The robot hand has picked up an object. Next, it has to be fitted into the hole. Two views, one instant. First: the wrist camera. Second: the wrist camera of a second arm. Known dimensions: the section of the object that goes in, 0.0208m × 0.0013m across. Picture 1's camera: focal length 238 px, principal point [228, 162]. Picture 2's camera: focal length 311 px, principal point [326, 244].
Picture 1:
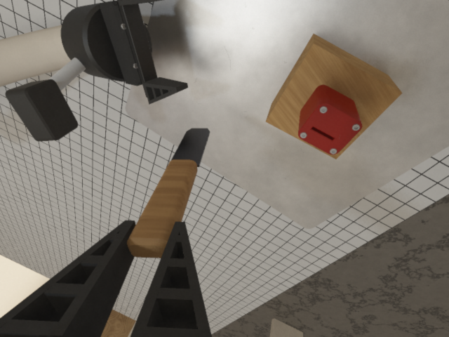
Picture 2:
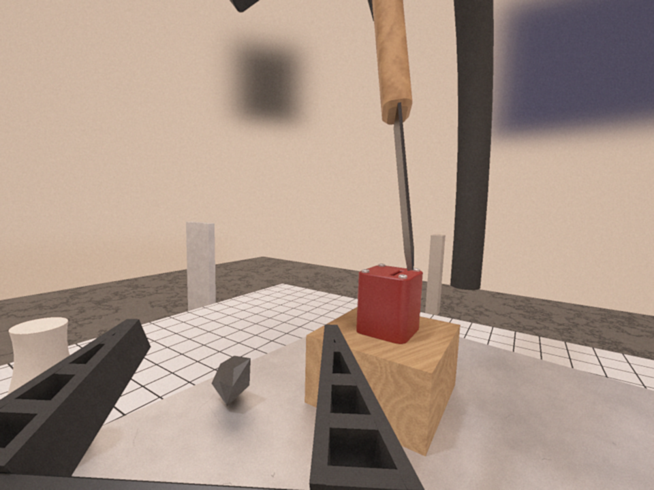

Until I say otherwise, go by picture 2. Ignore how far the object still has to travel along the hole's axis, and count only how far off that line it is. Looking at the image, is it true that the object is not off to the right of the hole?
No
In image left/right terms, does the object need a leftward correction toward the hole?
Yes
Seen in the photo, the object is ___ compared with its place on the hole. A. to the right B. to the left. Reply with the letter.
A
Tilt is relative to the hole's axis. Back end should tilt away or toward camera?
toward
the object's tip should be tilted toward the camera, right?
no
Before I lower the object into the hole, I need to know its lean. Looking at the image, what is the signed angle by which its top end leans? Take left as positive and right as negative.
8.1°
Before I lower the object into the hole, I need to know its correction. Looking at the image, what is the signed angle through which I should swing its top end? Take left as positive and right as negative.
-8.1°
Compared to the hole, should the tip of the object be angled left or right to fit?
Left.
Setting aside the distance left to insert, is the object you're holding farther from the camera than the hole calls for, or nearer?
Nearer
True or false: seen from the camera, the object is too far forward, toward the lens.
True
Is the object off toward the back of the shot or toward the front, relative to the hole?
Toward the front
